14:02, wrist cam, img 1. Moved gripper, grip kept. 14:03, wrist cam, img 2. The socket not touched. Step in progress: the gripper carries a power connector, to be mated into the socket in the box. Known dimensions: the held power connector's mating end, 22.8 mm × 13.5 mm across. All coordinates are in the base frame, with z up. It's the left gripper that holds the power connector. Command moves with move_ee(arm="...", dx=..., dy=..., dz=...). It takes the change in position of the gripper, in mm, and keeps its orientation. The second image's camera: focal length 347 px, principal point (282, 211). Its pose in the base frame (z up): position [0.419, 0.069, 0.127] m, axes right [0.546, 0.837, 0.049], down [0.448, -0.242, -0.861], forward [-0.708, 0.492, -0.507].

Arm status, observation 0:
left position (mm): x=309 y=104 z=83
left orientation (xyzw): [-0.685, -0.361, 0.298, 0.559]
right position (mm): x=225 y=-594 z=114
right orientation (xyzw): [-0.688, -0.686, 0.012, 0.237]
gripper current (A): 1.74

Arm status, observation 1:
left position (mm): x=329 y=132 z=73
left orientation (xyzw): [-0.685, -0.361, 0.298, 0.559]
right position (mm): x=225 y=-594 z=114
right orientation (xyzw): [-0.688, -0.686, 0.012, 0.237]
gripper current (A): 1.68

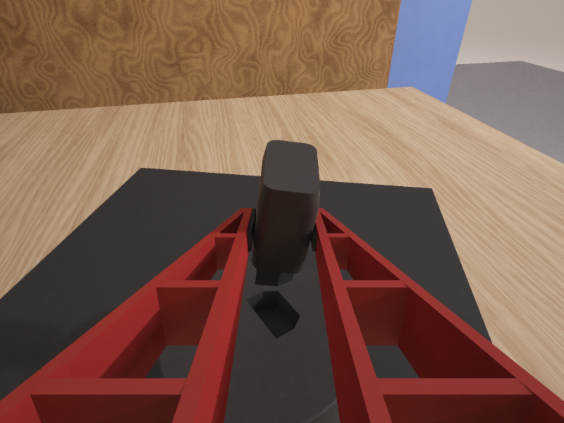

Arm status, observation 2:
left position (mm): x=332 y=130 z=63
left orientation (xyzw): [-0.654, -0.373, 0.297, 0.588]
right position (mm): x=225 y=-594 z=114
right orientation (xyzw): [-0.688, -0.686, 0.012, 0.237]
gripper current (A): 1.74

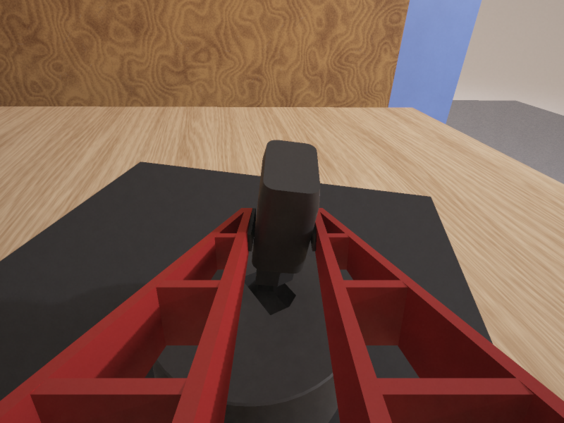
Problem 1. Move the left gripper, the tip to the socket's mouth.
move_ee(arm="left", dx=1, dy=-3, dz=-12)

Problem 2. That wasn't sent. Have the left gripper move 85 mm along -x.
move_ee(arm="left", dx=-85, dy=0, dz=0)

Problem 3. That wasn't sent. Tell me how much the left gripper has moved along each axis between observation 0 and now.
x=23 y=26 z=-20
